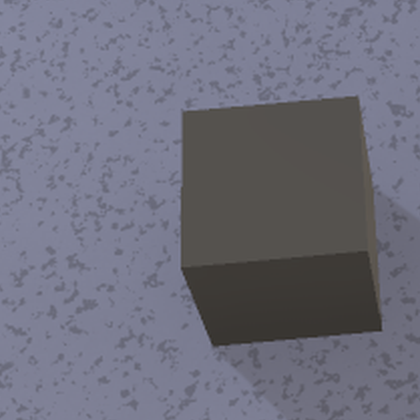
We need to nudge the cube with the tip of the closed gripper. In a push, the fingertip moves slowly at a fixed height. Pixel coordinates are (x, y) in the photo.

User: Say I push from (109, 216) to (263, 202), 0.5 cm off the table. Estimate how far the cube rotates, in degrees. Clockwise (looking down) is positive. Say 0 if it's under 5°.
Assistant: 36
